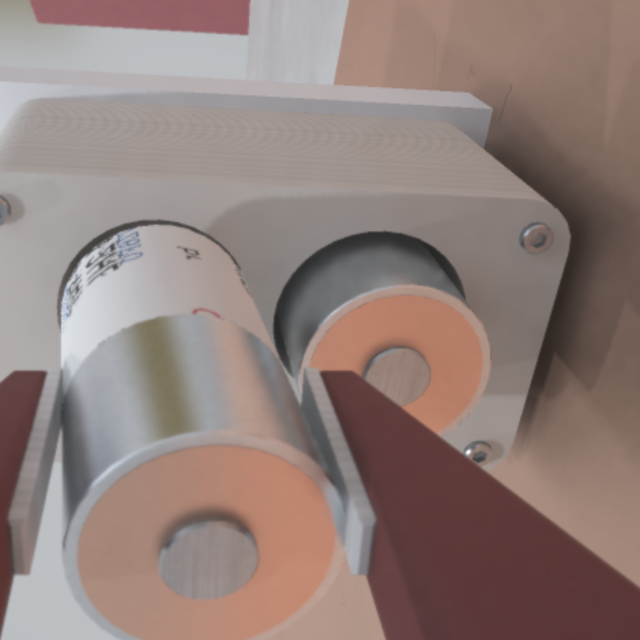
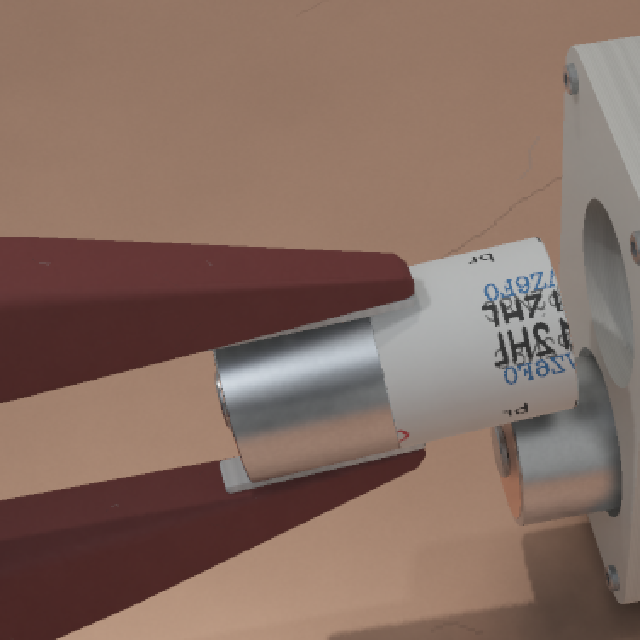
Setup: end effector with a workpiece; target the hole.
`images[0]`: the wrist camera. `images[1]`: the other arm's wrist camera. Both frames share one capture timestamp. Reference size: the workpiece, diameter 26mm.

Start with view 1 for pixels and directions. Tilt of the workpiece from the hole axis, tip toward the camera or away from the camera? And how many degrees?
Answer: 0 degrees
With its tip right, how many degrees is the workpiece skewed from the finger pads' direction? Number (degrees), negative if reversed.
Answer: -6
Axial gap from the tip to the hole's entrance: 9 mm
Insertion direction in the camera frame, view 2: [0.98, -0.18, 0.11]
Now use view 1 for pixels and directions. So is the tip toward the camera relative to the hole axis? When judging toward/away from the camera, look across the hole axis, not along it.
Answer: Yes
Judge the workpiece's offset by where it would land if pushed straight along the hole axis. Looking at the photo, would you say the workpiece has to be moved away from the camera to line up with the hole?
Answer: Yes
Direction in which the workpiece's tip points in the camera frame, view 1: [-0.10, -0.47, 0.87]
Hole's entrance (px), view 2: (607, 294)
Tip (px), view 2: (558, 322)
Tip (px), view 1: (155, 312)
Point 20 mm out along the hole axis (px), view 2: (478, 316)
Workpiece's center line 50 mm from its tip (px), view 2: (230, 398)
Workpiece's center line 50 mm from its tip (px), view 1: (207, 554)
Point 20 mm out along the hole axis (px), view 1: (154, 377)
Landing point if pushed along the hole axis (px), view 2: (614, 312)
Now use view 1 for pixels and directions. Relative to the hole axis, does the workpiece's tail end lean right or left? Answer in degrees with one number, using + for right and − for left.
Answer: 5
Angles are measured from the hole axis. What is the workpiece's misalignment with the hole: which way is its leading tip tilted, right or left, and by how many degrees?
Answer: Left, 5 degrees
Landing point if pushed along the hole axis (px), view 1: (155, 287)
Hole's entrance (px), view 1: (153, 311)
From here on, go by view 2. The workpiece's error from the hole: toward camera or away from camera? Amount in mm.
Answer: Toward camera, 3 mm.
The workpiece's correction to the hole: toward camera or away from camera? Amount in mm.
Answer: Away from camera, 3 mm.
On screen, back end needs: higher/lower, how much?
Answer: Higher, 3°
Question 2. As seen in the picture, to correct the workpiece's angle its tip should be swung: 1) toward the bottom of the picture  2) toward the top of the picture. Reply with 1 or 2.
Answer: 1
